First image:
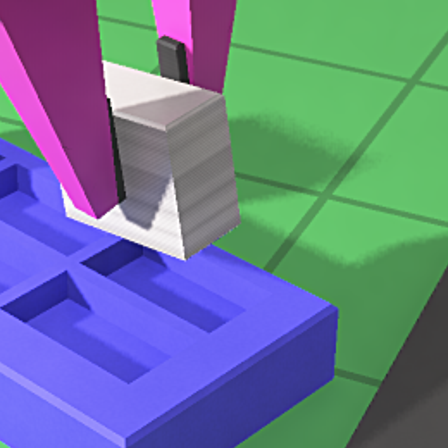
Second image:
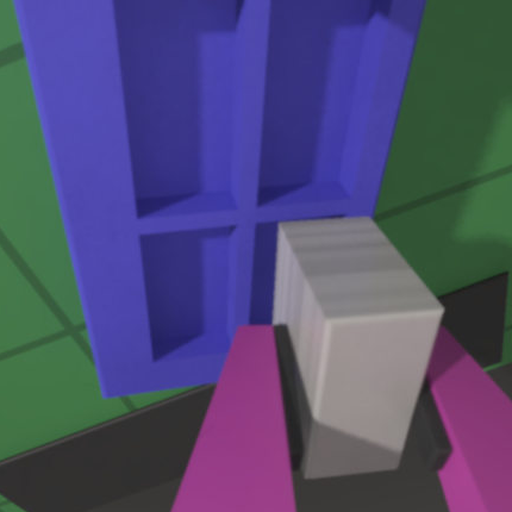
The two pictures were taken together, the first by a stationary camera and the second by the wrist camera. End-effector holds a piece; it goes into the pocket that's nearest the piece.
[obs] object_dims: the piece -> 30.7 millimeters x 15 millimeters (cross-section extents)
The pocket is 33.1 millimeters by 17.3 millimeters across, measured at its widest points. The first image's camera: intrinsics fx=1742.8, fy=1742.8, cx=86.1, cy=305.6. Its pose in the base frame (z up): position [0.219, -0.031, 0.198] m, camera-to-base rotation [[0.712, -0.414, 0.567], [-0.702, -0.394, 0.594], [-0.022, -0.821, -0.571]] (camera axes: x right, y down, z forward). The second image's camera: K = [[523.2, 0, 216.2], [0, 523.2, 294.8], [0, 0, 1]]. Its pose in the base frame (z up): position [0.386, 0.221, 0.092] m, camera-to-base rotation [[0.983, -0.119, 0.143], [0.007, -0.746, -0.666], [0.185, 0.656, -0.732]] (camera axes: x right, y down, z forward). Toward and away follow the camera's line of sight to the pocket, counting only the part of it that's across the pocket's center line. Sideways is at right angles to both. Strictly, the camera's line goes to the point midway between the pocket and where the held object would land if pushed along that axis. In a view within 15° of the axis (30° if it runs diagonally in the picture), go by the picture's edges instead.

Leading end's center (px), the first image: [152, 222]
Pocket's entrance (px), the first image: [174, 278]
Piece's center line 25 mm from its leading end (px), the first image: [133, 101]
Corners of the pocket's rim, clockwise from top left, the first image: [79, 263], [142, 227], [272, 293], [209, 333]
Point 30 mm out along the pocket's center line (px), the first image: [175, 136]
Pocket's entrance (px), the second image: [292, 288]
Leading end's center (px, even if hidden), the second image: [314, 295]
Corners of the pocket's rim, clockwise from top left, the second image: [255, 223], [348, 213], [322, 339], [246, 349]
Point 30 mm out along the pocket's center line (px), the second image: [348, 410]
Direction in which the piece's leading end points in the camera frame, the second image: [-0.12, -0.56, 0.82]
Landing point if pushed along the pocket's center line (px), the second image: [298, 263]
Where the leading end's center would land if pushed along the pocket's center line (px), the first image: [152, 264]

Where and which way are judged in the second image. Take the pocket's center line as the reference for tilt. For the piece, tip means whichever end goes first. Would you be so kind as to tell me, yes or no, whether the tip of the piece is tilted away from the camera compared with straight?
Yes

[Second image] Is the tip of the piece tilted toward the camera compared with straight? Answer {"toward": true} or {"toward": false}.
{"toward": false}

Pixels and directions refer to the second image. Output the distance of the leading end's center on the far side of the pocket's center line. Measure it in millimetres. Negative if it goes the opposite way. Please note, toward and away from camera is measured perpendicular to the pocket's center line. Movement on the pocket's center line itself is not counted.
-5

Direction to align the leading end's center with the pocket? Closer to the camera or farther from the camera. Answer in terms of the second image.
Farther

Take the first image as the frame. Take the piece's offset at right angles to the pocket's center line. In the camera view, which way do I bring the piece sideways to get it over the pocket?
To the right

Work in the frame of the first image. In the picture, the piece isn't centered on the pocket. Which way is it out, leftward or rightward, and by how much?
Leftward, 4 mm

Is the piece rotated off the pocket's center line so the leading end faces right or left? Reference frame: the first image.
Right

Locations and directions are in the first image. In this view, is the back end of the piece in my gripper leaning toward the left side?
Yes
